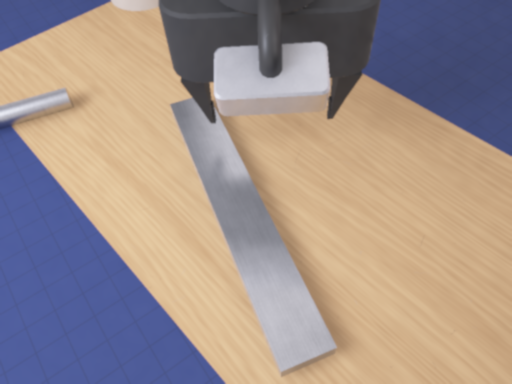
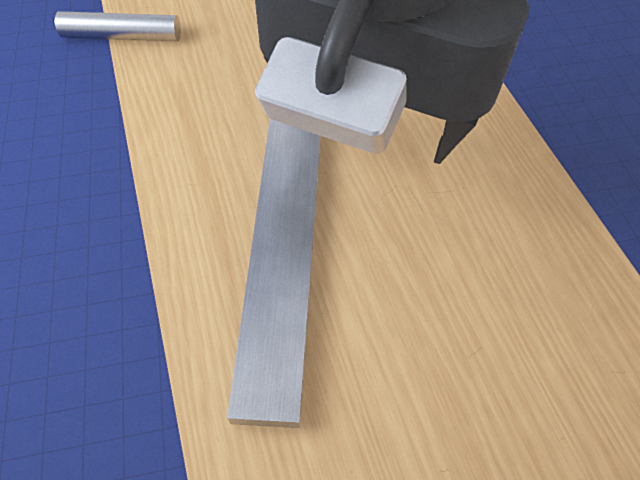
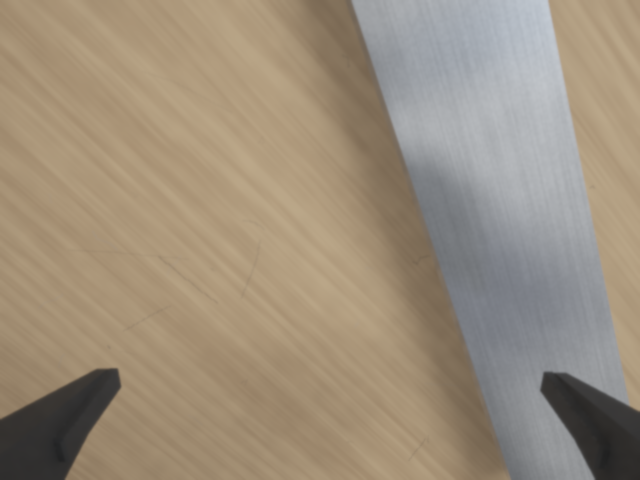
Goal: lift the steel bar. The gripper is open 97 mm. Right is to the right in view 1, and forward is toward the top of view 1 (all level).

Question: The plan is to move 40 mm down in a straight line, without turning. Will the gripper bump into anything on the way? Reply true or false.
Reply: true
